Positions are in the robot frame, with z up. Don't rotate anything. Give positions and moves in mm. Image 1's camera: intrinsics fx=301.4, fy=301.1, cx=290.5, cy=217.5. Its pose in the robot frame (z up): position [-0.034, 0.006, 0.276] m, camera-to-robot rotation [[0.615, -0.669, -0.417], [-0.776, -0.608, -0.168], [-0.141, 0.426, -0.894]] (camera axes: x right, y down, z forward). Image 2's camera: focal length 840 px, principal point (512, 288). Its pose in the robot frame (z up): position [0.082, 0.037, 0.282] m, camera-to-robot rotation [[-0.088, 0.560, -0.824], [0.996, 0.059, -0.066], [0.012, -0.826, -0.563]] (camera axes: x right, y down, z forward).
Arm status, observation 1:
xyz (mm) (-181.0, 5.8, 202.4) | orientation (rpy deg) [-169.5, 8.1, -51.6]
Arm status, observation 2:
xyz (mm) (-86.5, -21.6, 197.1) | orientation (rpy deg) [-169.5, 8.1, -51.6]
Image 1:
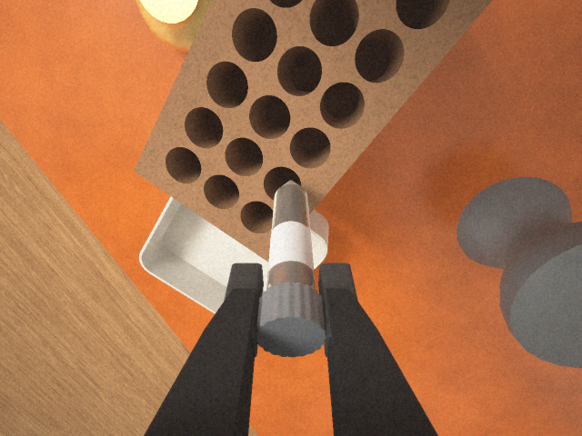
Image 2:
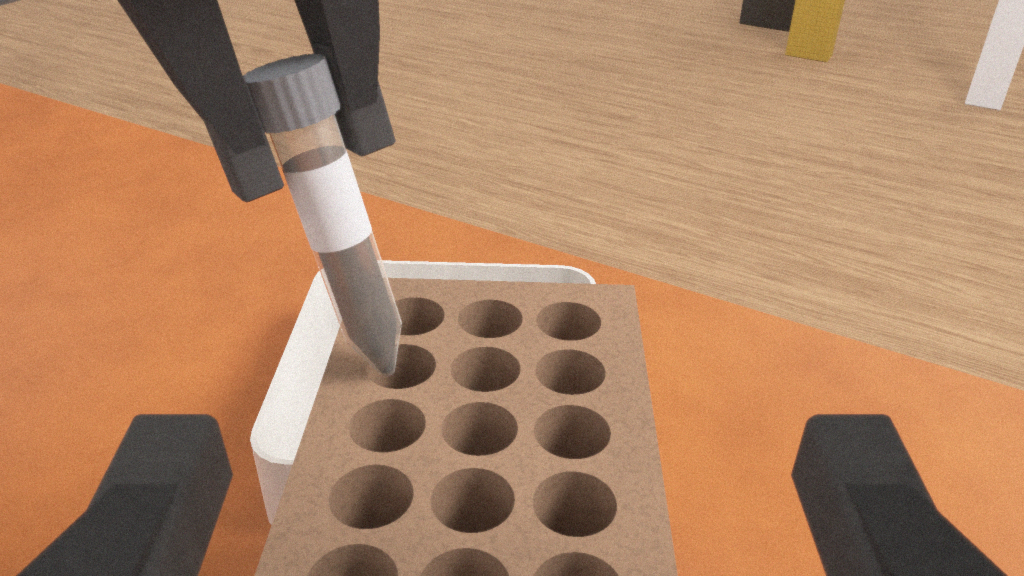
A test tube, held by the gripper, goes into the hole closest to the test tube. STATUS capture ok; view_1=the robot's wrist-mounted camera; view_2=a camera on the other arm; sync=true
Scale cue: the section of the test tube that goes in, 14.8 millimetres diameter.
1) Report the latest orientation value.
[-169.5, 8.1, -51.6]
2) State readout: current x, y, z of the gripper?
(-86.5, -21.6, 197.1)
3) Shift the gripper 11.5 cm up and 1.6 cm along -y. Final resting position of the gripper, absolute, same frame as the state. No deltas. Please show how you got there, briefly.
Now at (-86.5, -21.6, 197.1)
Move by (0.0, -16.0, 115.0)
x: -86.5 + 0.0 = -86.5
y: -21.6 - 16.0 = -37.6
z: 197.1 + 115.0 = 312.1
Final answer: (-86.5, -37.6, 312.1)
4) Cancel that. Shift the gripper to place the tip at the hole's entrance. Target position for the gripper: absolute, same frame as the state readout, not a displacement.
(-90.2, -19.0, 196.5)
